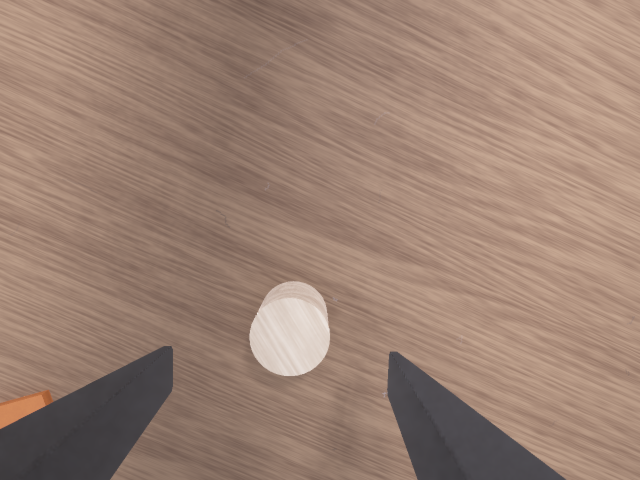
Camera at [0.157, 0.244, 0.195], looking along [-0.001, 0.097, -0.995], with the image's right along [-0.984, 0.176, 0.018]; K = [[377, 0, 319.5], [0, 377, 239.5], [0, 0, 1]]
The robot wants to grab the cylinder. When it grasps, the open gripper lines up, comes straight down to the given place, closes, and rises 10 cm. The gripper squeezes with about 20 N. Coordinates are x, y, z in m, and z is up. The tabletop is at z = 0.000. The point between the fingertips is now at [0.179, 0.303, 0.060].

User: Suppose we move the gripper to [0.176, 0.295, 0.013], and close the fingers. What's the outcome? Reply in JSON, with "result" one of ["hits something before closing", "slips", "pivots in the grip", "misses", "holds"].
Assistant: {"result": "holds"}

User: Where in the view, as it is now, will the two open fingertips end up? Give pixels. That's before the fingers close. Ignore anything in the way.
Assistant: [211, 310] and [373, 314]

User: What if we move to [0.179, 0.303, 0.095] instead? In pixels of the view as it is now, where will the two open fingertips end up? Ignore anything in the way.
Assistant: [127, 420] and [412, 426]

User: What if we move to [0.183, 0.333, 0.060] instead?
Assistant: [179, 445] and [390, 449]

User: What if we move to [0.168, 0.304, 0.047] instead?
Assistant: [212, 352] and [409, 357]
